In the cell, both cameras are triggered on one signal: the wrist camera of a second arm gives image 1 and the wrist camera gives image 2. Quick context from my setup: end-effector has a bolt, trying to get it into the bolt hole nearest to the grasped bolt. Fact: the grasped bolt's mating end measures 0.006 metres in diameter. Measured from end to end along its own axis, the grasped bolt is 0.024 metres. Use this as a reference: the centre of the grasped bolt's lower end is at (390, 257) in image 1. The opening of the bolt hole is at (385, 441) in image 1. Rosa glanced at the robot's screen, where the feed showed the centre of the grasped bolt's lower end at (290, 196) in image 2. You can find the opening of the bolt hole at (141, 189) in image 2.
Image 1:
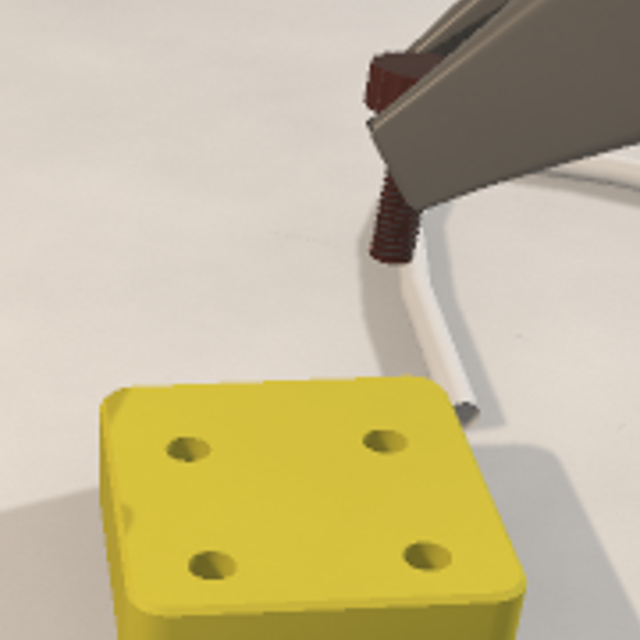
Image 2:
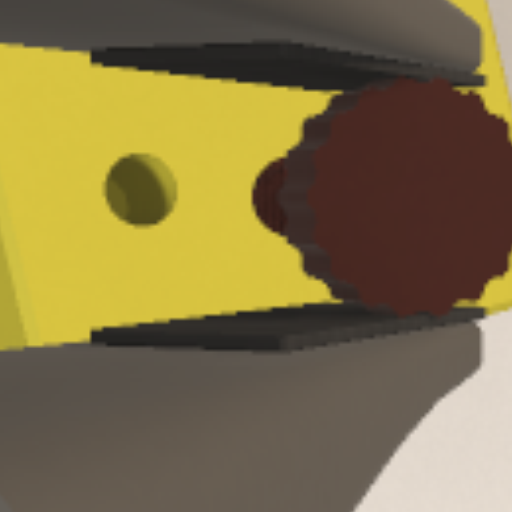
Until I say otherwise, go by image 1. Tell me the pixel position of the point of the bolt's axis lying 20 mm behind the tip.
(423, 99)
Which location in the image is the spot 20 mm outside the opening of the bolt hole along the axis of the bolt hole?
(402, 309)
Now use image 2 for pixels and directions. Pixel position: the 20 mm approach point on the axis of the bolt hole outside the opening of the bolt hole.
(230, 156)
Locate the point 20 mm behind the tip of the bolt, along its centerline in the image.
(397, 196)
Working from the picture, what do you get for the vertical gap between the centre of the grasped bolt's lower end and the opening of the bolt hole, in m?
0.0253 m
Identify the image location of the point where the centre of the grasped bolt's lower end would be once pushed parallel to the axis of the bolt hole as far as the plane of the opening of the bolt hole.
(168, 232)
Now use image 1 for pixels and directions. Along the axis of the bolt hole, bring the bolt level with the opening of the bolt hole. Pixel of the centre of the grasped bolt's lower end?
(369, 426)
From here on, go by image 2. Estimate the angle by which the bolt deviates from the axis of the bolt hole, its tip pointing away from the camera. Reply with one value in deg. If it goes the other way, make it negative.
+6.7
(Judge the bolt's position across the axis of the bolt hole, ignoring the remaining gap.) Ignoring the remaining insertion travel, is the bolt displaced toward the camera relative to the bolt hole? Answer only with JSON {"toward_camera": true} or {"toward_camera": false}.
{"toward_camera": false}
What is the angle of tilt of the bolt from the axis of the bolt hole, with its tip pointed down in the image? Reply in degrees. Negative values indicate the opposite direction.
-5.1
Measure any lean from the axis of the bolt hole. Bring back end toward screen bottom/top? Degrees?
Toward screen top, 5.1°
